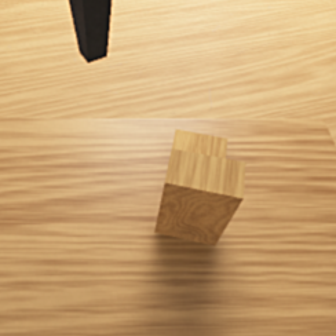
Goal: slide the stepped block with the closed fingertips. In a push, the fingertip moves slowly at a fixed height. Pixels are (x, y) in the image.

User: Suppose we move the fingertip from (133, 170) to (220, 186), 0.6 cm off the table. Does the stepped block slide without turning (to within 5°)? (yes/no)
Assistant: no

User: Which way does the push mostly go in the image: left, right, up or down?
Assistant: right
